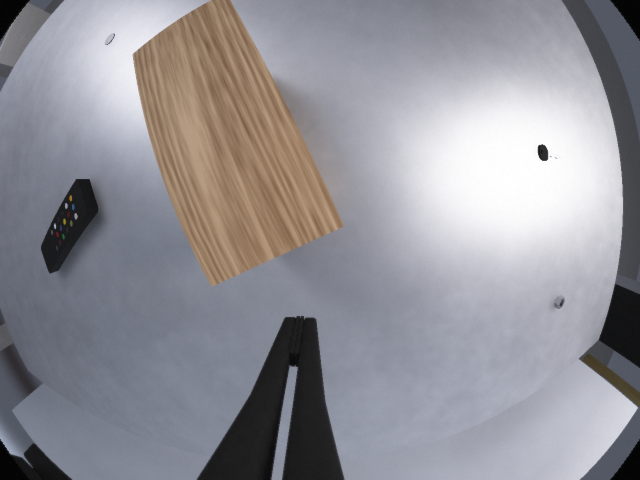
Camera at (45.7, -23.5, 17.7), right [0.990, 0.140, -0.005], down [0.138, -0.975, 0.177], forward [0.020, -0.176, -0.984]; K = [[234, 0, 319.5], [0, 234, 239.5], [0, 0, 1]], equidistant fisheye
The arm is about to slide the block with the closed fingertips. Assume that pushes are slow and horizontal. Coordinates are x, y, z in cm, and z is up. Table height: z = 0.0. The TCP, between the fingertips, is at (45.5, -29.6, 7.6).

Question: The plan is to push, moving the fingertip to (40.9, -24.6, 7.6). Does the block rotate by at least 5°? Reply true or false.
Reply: true

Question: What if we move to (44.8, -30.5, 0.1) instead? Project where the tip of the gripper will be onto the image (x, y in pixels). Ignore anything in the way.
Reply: (298, 284)

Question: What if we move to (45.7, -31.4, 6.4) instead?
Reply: (301, 339)

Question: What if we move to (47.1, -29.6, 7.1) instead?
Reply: (331, 321)
